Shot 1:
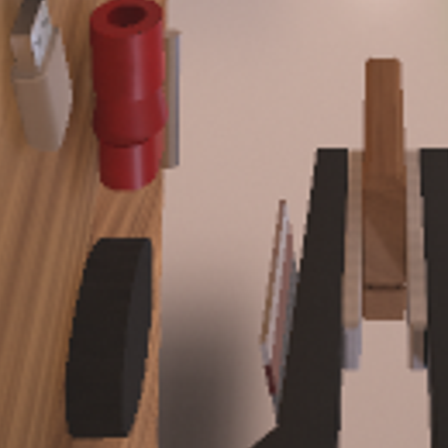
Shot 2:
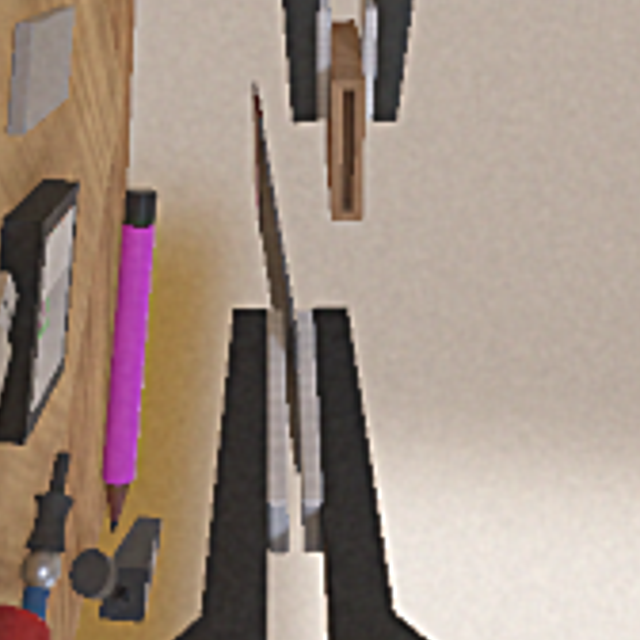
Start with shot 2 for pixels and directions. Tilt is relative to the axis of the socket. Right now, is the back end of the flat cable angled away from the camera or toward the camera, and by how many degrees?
Away from the camera, 3.5 degrees
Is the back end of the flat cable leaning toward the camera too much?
No
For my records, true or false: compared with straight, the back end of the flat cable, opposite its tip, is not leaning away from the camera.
False
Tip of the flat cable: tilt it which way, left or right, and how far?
6.6° to the right
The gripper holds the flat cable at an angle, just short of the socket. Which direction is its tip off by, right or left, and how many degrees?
Left, 6.6 degrees
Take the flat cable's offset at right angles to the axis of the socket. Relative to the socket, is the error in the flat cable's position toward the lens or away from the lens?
Toward the lens
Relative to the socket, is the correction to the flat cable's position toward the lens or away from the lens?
Away from the lens
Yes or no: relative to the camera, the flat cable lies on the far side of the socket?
No
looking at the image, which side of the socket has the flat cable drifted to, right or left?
left
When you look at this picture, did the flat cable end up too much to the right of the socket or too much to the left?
left
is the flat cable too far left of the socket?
yes
